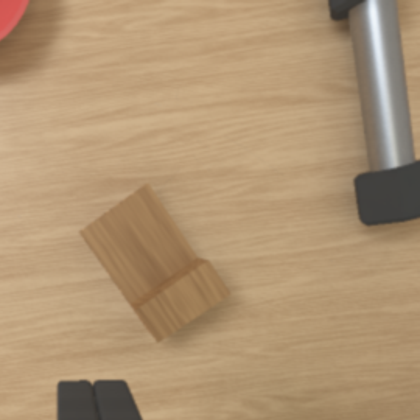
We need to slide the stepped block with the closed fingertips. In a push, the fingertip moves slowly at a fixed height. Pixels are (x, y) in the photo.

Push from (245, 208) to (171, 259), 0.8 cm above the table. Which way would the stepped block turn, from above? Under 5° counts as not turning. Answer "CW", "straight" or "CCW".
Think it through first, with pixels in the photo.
In the photo, it goes mostly left.
The center of mass is at (157, 273).
The push's line passes through the center of mass.
Pushing left, through the center of mass, slides it with almost no turn.
Answer: straight
